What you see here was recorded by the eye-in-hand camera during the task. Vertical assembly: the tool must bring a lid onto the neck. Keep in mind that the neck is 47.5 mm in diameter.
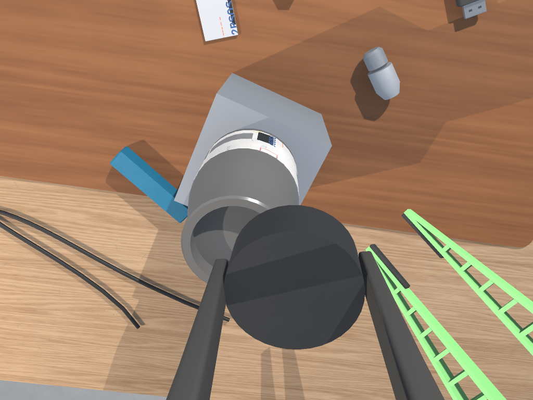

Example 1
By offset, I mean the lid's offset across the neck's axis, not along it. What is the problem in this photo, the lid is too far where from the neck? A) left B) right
B
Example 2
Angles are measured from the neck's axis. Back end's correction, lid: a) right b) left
a
